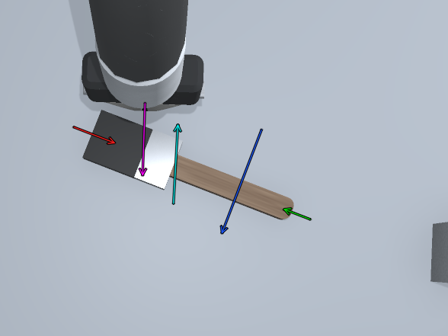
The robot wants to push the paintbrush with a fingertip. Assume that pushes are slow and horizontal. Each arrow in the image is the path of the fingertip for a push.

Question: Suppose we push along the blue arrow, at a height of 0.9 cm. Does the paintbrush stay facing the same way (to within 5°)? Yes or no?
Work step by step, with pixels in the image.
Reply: The push goes from (261, 129) to (221, 232).
In the image, it goes mostly down.
The center of mass is at (173, 165).
The push's line passes right of the center of mass.
Pushing down, right of the center of mass, turns it clockwise.
Answer: No
